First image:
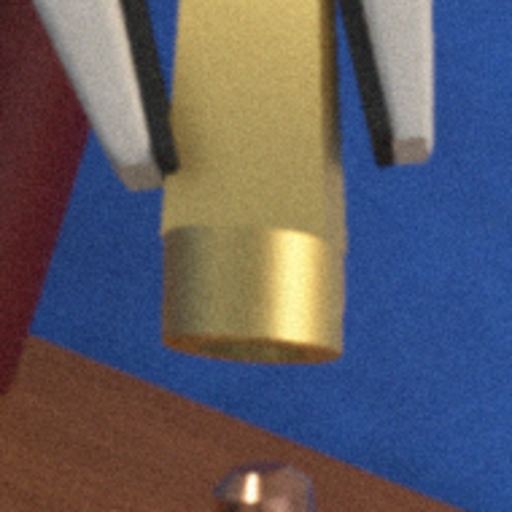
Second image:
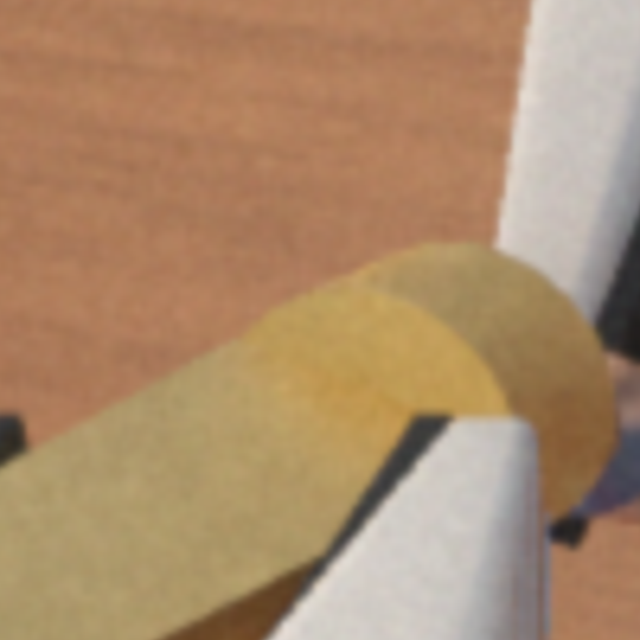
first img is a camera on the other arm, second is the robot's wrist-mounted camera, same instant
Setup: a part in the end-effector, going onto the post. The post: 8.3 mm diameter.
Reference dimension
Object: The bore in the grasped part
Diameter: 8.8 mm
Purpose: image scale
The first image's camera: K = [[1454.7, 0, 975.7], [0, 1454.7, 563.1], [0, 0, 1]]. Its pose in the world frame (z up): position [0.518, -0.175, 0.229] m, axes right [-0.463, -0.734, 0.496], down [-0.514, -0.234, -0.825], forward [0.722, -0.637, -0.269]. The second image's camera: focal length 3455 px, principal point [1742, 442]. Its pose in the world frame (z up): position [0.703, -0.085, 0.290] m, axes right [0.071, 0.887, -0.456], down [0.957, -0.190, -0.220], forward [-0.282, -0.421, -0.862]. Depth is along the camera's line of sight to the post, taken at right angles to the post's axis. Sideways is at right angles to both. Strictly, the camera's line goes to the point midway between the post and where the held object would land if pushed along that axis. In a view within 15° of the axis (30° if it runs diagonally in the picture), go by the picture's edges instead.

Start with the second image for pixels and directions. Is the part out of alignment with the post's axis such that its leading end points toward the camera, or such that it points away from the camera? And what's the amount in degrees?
Toward, 3°
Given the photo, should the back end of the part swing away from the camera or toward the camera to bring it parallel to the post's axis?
Toward
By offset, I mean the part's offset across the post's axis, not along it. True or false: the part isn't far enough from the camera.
False
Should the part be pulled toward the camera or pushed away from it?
pulled
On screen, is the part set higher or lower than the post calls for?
higher
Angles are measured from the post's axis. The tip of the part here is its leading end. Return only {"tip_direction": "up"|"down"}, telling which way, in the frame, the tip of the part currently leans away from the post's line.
{"tip_direction": "up"}
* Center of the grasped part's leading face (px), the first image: [253, 352]
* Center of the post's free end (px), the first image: [259, 467]
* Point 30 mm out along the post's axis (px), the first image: [203, 128]
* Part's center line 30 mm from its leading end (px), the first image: [260, 16]
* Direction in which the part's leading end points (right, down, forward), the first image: [-0.01, 1.00, -0.02]
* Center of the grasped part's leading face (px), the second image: [474, 389]
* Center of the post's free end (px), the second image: [576, 430]
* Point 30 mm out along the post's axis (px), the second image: [332, 369]
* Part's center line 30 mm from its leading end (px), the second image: [91, 593]
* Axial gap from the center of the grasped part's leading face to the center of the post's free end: 11 mm
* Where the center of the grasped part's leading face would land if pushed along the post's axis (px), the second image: [554, 410]
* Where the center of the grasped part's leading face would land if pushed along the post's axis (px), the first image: [272, 469]
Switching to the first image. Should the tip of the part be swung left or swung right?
It should be swung right.
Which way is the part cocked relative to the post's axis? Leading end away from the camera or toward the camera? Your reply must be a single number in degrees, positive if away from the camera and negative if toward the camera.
-21
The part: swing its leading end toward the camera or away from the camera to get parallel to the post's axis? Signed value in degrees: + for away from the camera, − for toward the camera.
21
